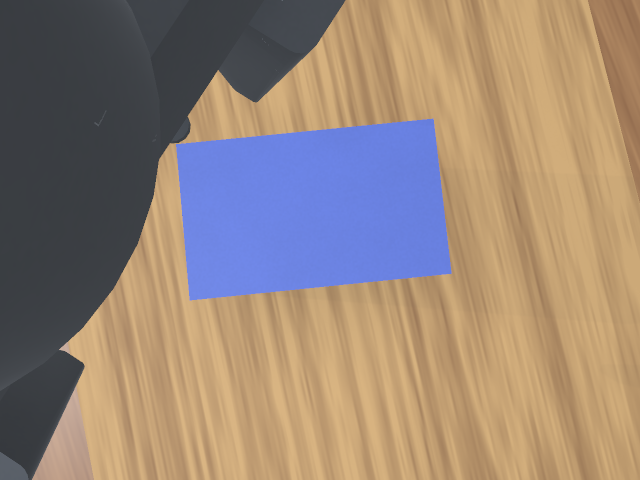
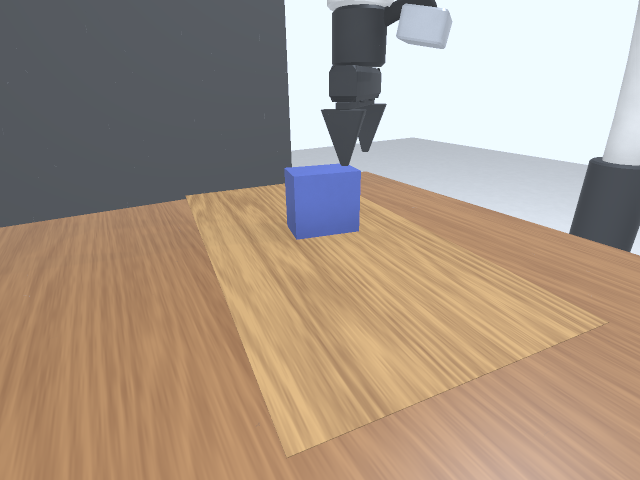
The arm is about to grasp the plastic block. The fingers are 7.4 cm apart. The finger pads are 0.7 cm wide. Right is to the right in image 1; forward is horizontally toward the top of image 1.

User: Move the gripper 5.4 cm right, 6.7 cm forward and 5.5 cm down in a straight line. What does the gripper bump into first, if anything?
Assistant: The plastic block
